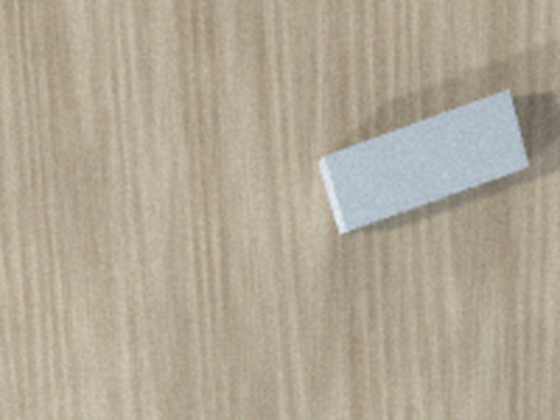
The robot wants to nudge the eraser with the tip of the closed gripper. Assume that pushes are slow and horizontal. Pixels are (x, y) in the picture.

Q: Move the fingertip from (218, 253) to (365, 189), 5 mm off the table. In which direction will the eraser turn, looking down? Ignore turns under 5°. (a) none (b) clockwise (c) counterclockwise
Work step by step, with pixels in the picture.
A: In the picture, it goes mostly right.
The center of mass is at (421, 164).
The push's line passes through the center of mass.
Pushing right, through the center of mass, slides it with almost no turn.
Answer: a
